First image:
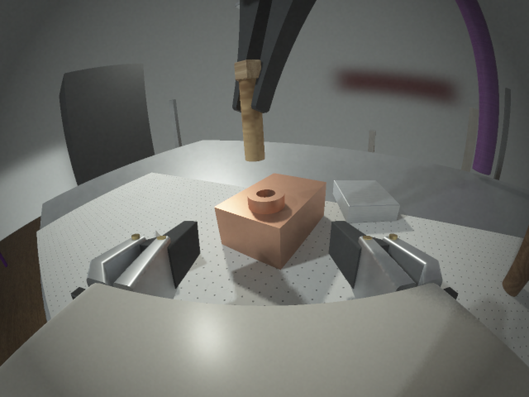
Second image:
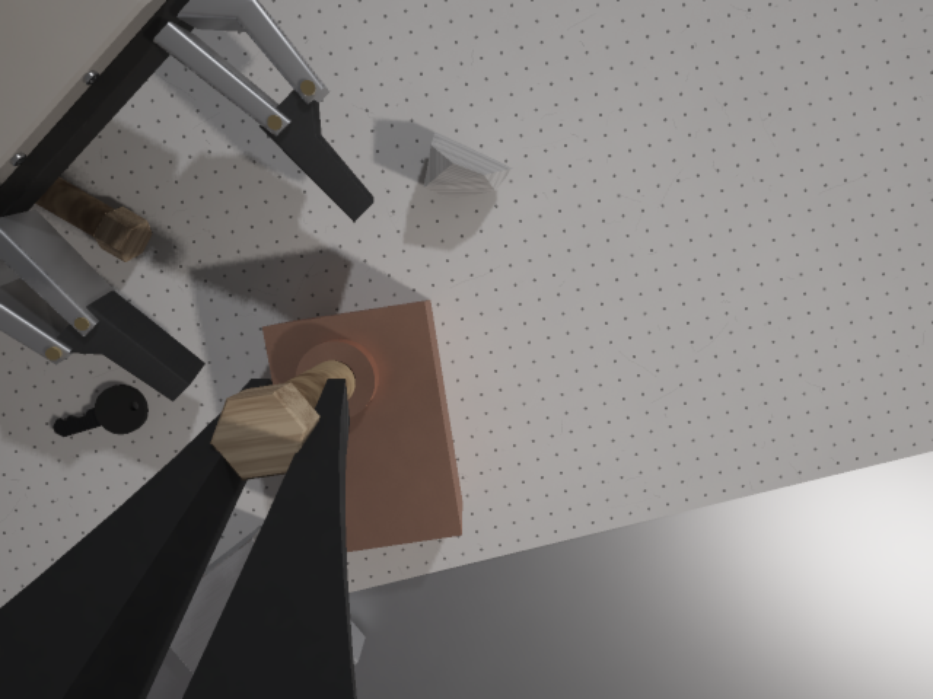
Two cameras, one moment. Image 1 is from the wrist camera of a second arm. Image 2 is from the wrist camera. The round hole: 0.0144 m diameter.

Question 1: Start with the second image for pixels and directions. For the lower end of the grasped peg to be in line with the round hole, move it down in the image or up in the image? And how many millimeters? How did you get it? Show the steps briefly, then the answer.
Tip at [332, 383], round hole at [335, 381]
Gap along the axis ≈ 26.4 mm
Pushed straight in, it lands at [348, 371]
Its miss has a component of 9.9 px up in the image
Scale that way ≈ 2.84 px/mm
Offset = 9.9 / 2.84 = 3.5 mm
So: down, 3.5 mm
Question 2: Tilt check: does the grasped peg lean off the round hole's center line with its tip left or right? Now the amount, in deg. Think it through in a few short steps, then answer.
Tip at [332, 383]
50 mm back along its center line: [283, 418]
If it were straight, that would be at [283, 418]
The difference has a component of 0.2 px left
At about 4.46 px/mm, that's 0.2 / 4.46 = 0.0 mm
Its rear end leans asin(0.0 / 50) = 0° that way
So: 0°
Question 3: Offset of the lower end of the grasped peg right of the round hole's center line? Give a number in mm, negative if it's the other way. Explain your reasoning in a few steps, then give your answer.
Tip at [332, 383], round hole at [335, 381]
Gap along the axis ≈ 26.4 mm
Pushed straight in, it lands at [348, 371]
Its miss has a component of 14.0 px right
Scale that way ≈ 2.87 px/mm
Offset = 14.0 / 2.87 = 4.9 mm
So: 4.9
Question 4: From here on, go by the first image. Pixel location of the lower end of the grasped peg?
[255, 158]
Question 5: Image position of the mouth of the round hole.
[265, 193]
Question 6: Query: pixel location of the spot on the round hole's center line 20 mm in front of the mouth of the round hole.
[264, 167]
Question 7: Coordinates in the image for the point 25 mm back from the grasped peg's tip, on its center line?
[252, 123]
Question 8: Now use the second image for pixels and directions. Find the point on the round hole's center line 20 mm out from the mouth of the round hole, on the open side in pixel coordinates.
[321, 390]
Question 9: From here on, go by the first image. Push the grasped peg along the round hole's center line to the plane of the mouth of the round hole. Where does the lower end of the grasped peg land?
[257, 193]
